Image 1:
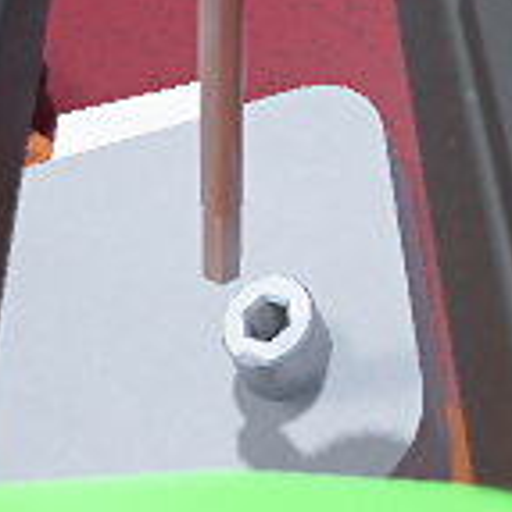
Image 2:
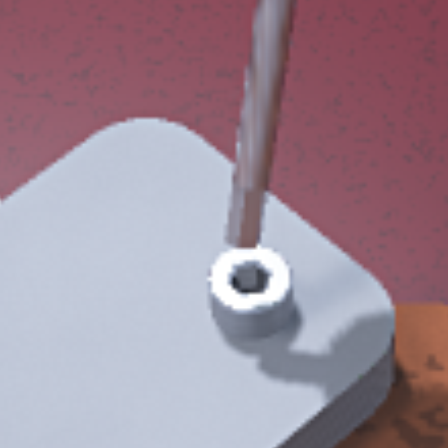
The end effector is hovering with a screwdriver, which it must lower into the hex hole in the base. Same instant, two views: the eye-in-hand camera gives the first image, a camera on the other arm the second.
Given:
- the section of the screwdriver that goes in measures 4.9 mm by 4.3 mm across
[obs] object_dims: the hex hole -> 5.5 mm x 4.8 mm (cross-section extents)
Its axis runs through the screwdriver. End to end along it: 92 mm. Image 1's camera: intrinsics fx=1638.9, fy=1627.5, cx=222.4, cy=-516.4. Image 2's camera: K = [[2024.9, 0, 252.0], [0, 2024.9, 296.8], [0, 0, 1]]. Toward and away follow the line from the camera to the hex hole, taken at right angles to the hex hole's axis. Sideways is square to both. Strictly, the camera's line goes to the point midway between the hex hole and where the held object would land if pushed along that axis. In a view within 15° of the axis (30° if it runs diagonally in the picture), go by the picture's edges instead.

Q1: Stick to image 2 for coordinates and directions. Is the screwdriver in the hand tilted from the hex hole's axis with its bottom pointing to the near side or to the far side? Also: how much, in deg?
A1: Near side, 19°

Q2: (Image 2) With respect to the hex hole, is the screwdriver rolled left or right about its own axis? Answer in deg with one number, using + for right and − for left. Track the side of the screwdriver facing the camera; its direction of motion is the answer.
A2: 0

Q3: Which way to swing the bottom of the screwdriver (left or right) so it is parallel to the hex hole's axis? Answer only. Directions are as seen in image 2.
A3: Right

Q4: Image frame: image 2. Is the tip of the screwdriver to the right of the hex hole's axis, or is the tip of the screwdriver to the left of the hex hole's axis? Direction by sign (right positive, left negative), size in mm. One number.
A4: -1
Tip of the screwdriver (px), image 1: [221, 271]
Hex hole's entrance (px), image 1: [266, 317]
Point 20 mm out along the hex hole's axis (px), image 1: [207, 206]
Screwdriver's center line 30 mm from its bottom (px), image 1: [221, 51]
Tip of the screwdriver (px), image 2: [242, 242]
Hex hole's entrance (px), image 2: [249, 277]
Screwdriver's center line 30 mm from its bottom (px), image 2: [270, 43]
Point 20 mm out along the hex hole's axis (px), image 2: [243, 187]
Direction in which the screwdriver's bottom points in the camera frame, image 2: [-0.12, 0.81, 0.57]
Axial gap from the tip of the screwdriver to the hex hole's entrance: 11 mm
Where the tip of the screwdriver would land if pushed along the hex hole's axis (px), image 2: [245, 289]
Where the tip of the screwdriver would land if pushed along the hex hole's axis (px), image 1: [253, 329]

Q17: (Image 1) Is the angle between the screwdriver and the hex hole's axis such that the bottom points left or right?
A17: Left

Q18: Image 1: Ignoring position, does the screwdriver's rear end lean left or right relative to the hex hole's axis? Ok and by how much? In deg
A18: Right, 22°
